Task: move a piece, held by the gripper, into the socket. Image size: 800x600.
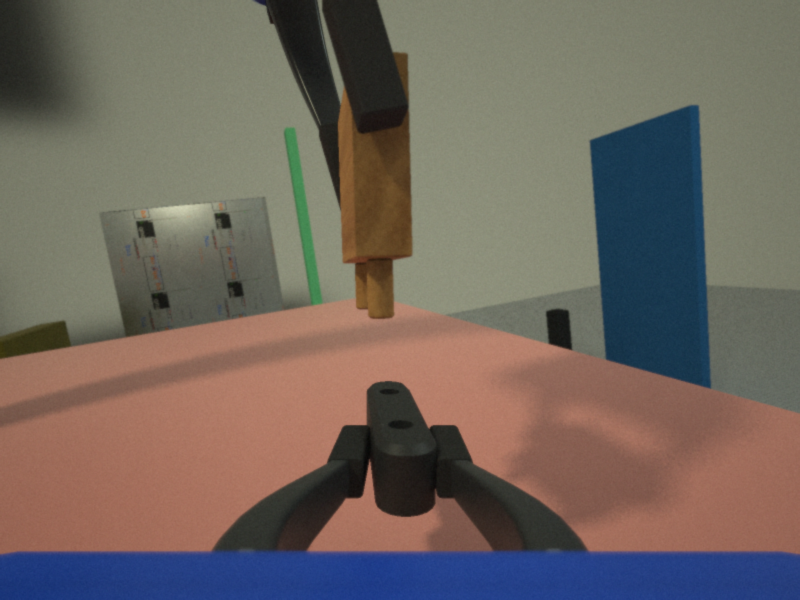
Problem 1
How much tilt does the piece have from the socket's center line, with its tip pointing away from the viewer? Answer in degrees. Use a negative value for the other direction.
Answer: -1

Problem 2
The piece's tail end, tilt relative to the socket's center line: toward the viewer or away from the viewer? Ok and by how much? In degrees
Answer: Away, 1°
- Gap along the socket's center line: 30 mm
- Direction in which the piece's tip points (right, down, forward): [0.03, 1.00, 0.06]

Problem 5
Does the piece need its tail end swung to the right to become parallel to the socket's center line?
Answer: Yes

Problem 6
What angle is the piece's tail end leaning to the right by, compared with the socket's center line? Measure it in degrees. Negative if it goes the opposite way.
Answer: -2
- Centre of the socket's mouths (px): [394, 406]
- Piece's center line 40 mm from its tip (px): [368, 169]

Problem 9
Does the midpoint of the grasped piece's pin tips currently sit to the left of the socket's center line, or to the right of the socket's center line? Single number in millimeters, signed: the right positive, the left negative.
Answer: -7
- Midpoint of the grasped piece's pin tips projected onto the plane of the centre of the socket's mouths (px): [372, 415]

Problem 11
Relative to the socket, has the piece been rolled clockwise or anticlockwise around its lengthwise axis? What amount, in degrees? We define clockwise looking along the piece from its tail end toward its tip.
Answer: Anticlockwise, 4°
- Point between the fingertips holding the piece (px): [366, 174]
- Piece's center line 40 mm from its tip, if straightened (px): [373, 168]
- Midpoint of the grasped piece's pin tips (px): [372, 312]

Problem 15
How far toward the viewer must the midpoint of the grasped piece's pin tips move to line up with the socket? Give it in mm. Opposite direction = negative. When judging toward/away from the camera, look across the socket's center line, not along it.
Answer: -9

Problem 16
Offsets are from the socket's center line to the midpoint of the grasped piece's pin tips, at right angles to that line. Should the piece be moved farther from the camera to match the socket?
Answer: Yes
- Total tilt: 2°
